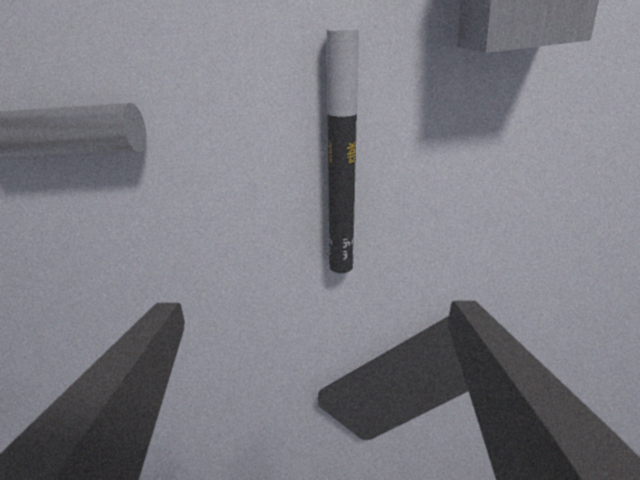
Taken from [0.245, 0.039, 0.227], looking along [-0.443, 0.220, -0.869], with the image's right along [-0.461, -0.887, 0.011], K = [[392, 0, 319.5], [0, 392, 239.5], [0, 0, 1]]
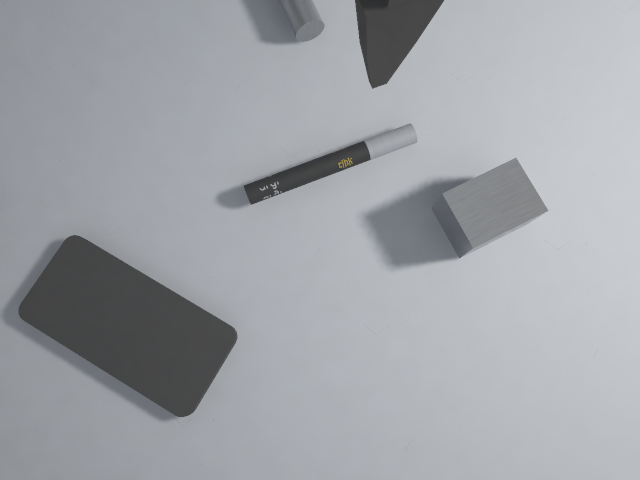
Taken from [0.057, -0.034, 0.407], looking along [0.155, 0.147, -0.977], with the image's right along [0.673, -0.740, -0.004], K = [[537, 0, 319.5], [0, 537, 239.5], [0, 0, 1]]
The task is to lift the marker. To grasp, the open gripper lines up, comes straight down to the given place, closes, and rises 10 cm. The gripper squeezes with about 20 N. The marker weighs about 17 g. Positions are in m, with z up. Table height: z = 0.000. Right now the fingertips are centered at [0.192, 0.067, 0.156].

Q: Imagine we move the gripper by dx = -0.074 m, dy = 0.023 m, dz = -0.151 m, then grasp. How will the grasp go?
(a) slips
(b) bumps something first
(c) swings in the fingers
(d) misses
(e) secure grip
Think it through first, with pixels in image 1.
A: Open fingertips: [290, 252] and [383, 251]
Their height above the table: 0.005 m
Way in: clear.
The fingers overlap it by 0.011 m from their tips.
Width at the pads: 0.015 m
Once gripped, the pads press on it head-on.
Weight: about 17 g
Center of mass: [341, 165], 0.060 m horizontally from the middle of where it's gripped
The pads can hold that.
Answer: e

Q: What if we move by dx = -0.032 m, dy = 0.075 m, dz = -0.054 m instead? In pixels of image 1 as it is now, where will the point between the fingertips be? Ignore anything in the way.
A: [196, 345]

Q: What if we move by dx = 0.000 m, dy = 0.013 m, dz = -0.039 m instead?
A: [279, 248]
